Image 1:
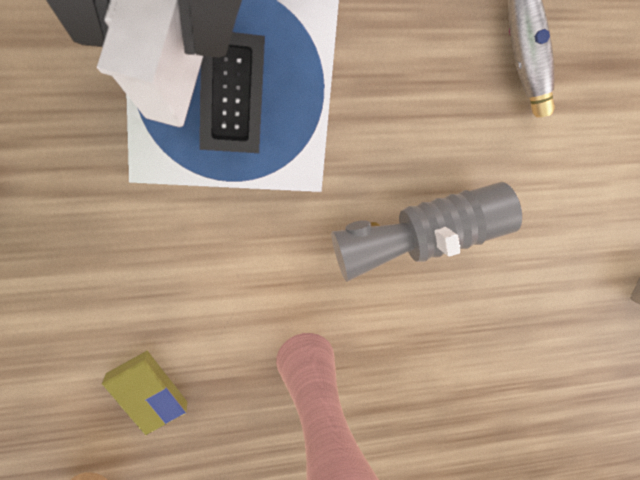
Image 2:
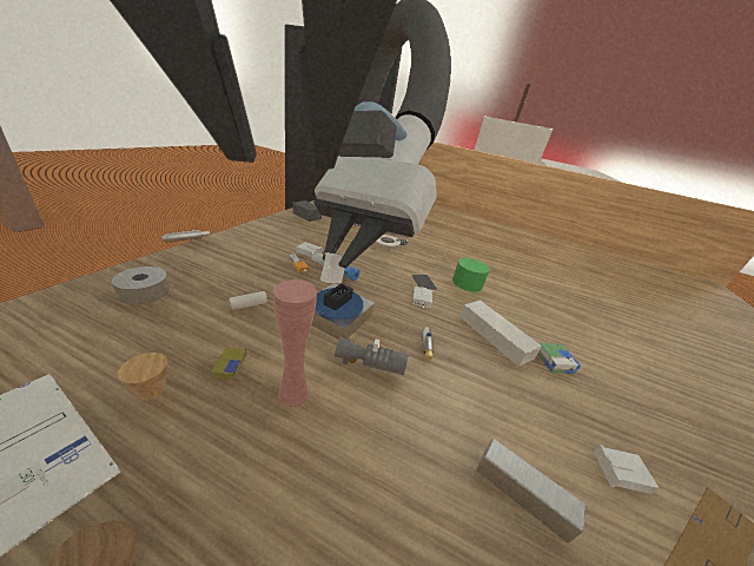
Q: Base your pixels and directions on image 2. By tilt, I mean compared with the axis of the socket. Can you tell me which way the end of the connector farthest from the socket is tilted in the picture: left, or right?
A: Right

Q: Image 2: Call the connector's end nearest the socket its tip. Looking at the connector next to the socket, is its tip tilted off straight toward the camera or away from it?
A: Its tip is tilted off toward the camera.

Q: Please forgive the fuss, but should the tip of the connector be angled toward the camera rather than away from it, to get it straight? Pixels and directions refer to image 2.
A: No

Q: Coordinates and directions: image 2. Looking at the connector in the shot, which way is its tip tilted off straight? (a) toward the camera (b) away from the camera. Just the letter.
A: a

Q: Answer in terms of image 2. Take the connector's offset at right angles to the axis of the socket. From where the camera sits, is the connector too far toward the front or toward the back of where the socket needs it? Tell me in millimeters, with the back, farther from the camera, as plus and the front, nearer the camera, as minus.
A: +8.8 mm

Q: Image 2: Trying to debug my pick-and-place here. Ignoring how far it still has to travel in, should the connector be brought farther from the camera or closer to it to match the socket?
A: Closer

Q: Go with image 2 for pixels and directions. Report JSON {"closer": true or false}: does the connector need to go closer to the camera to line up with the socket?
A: {"closer": true}

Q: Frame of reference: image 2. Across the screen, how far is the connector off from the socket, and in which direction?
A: 8.5 mm to the left
